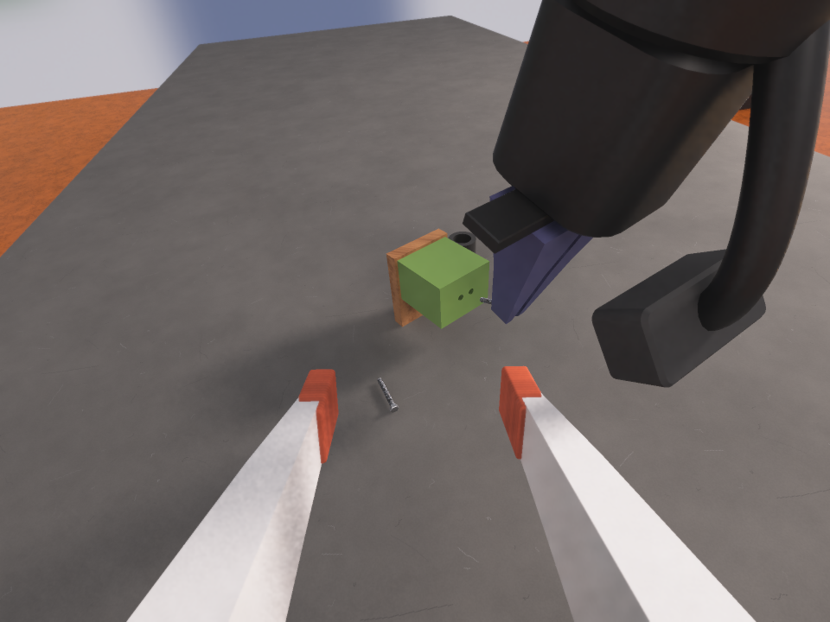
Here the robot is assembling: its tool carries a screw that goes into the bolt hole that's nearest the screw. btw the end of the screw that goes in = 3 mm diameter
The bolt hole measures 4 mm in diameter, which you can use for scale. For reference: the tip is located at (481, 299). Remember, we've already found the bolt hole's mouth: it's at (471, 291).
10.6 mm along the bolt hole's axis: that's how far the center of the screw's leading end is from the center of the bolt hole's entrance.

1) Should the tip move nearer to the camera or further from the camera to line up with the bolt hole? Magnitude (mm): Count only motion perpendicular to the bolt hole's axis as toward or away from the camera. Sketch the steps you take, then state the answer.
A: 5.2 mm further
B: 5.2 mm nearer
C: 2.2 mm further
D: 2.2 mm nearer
Tip at (481, 299), bolt hole at (471, 291)
Gap along the axis ≈ 10.6 mm
Pushed straight in, it lands at (468, 291)
Its miss has a component of 2.0 px nearer to the camera
Scale that way ≈ 0.93 px/mm
Offset = 2.0 / 0.93 = 2.2 mm
So: C
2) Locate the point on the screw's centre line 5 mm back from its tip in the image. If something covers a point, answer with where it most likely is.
(487, 301)
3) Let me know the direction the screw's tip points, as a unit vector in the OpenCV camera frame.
[-0.60, -0.19, 0.77]
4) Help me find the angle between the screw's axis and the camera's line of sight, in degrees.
47°
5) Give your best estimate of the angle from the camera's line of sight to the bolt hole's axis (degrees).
56°
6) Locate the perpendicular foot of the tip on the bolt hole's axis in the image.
(483, 299)
